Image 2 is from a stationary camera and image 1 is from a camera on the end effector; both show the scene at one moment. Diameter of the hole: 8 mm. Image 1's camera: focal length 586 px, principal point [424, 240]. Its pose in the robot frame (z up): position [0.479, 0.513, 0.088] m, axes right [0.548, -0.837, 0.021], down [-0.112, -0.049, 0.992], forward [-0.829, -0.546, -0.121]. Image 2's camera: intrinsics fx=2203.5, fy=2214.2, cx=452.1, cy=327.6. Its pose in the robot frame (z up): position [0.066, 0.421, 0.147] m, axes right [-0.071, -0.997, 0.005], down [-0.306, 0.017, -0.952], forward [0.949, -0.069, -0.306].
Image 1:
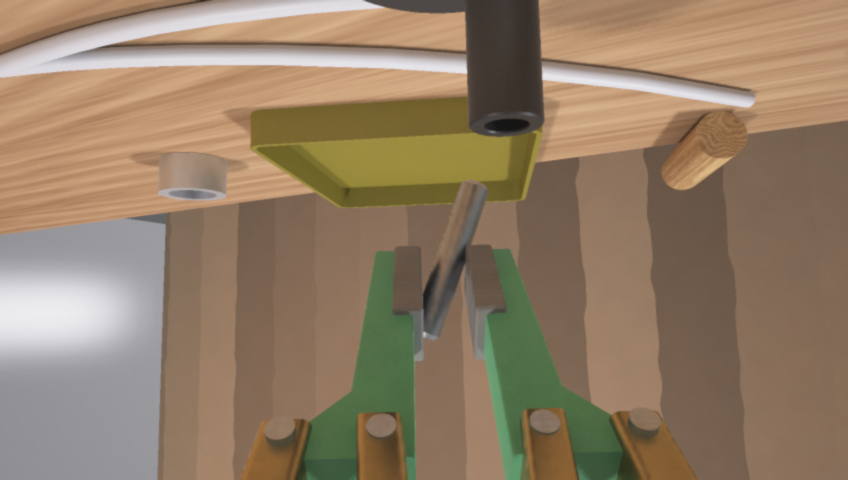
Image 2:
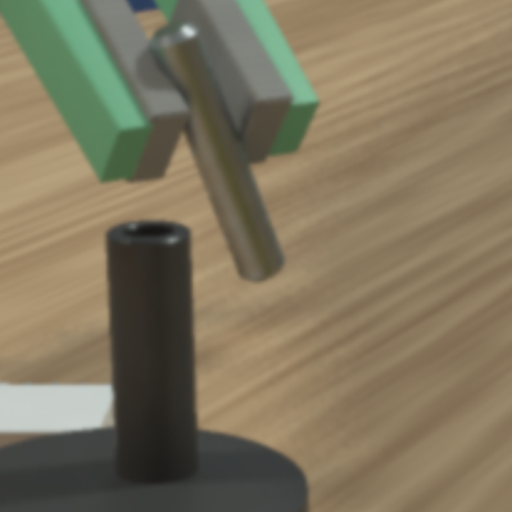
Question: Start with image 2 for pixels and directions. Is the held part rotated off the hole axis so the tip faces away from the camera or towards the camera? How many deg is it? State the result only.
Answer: away, 9°

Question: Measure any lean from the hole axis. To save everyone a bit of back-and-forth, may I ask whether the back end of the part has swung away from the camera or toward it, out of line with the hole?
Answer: Toward

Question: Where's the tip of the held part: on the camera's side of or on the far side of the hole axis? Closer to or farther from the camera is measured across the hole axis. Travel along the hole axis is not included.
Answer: camera's side

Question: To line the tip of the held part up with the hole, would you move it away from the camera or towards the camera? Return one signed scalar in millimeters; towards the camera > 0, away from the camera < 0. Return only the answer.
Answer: -33.1

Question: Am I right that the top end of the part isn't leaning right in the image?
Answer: Yes
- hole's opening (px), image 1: [506, 126]
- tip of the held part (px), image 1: [476, 183]
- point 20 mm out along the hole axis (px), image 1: [510, 237]
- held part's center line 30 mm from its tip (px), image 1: [436, 301]
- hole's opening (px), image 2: [148, 230]
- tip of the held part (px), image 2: [264, 273]
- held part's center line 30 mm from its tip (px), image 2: [192, 86]
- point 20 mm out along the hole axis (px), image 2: [143, 104]
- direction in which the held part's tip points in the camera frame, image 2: [0.29, 0.84, 0.46]
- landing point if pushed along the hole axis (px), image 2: [265, 288]
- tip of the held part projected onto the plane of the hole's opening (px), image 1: [476, 174]
